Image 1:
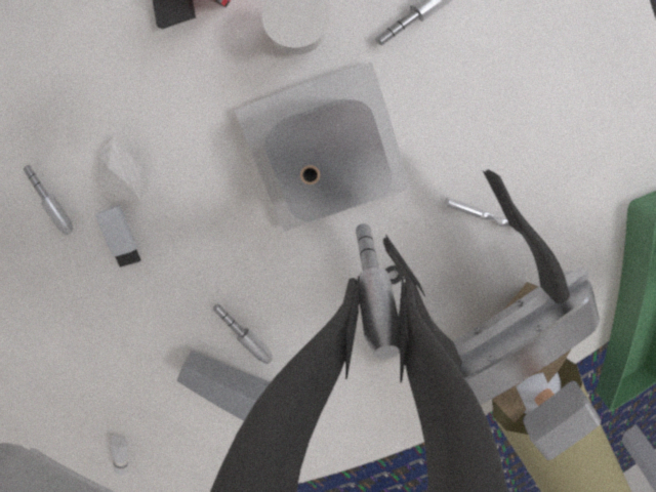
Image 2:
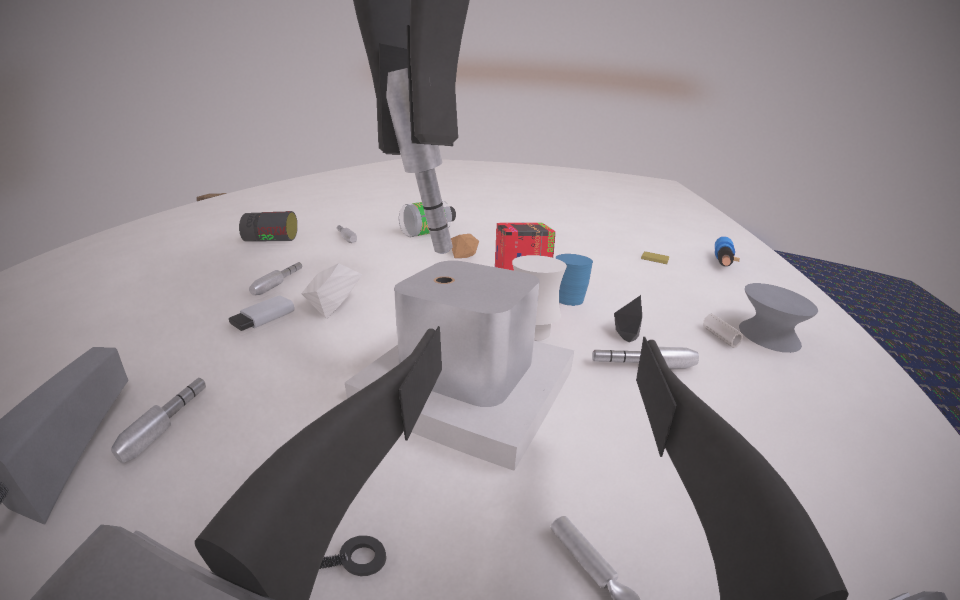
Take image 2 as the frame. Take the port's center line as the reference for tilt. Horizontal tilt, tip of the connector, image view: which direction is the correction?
Left
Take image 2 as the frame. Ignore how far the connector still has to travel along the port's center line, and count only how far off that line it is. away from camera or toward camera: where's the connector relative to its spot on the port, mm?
toward camera, 28 mm
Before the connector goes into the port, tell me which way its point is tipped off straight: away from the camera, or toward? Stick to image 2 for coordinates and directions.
Away
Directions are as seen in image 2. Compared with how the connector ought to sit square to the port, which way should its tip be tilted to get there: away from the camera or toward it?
Toward it
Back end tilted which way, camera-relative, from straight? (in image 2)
Toward the camera.
